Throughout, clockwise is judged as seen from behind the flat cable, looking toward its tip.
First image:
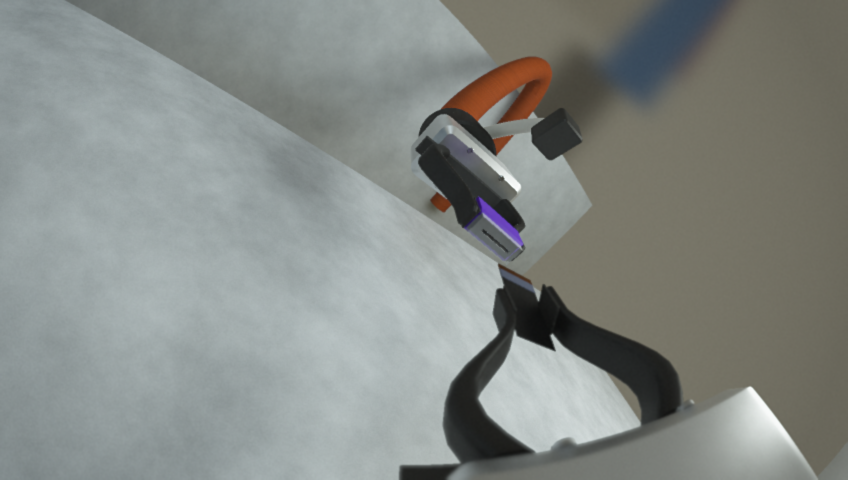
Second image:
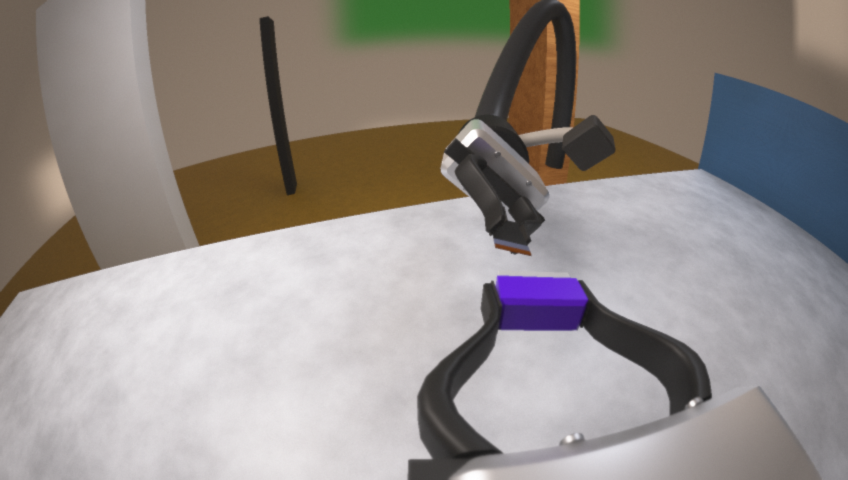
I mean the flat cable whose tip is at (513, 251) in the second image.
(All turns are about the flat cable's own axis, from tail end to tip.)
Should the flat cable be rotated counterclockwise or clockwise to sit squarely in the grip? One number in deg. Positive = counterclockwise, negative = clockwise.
28
